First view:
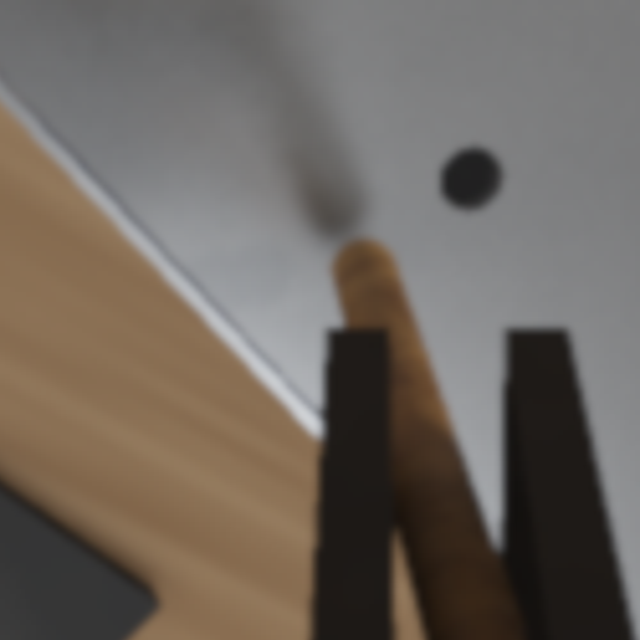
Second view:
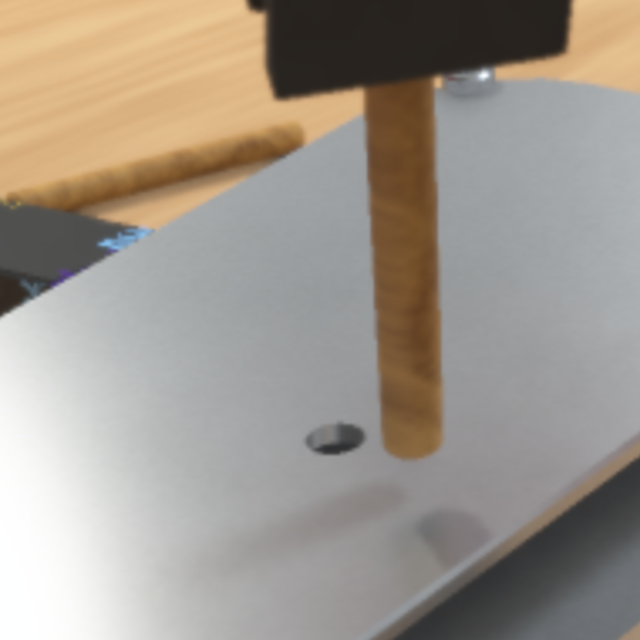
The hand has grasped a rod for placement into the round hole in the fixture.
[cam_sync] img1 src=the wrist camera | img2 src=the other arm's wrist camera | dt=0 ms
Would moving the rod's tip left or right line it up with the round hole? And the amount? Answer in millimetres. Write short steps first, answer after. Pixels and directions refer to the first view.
Tip at [363, 267], round hole at [471, 179]
Gap along the axis ≈ 3.5 mm
Pushed straight in, it lands at [349, 250]
Its miss has a component of 122.1 px left
Scale that way ≈ 13.79 px/mm
Offset = 122.1 / 13.79 = 8.9 mm
Final answer: right, 8.9 mm

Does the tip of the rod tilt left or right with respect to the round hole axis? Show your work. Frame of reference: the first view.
Tip at [363, 267]
30 mm back along its center line: [417, 448]
If it were straight, that would be at [510, 451]
The difference has a component of 90.9 px left
At about 17.61 px/mm, that's 90.9 / 17.61 = 5.2 mm
Its rear end leans asin(5.2 / 30) = 10° that way, so its tip points right
Final answer: right

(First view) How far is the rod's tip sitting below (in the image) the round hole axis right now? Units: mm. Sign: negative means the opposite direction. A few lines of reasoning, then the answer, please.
Tip at [363, 267], round hole at [471, 179]
Gap along the axis ≈ 3.5 mm
Pushed straight in, it lands at [349, 250]
Its miss has a component of 59.9 px toward the bottom of the picture
Scale that way ≈ 13.61 px/mm
Offset = 59.9 / 13.61 = 4.4 mm
Final answer: 4.4

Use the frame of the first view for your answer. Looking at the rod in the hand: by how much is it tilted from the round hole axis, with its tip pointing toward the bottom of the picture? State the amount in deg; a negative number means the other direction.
1
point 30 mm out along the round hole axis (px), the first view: [638, 336]
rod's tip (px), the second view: [412, 445]
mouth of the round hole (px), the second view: [335, 438]
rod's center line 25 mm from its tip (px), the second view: [401, 150]
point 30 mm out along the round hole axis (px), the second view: [305, 61]
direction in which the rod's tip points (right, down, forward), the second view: [0.16, 0.65, 0.75]
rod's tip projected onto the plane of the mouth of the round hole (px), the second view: [415, 486]
